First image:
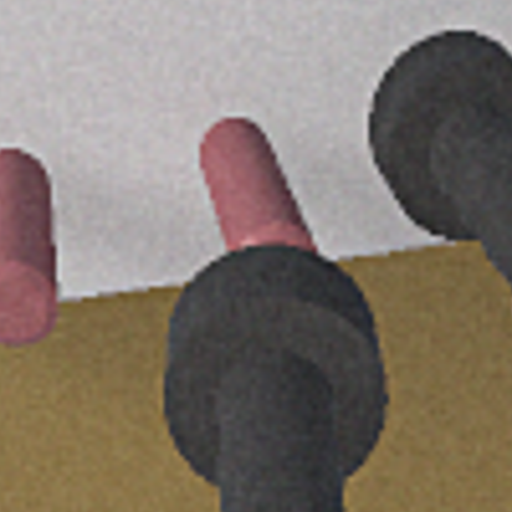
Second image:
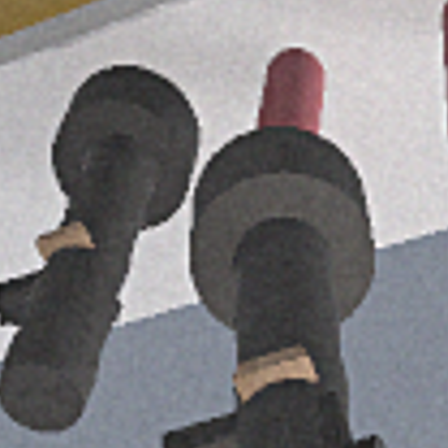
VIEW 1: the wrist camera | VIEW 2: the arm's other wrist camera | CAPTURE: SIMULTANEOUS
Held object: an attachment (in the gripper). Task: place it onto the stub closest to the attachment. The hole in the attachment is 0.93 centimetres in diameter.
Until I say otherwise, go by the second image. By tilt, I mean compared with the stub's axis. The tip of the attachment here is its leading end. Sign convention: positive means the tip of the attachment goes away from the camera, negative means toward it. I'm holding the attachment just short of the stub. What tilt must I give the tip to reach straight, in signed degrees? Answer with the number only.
-4

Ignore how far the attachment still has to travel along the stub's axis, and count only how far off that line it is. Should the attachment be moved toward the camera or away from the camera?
away from the camera

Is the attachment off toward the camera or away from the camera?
toward the camera

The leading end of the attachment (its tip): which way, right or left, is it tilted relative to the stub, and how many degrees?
Left, 6°

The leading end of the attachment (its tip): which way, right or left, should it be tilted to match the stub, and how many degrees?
Right, 6°
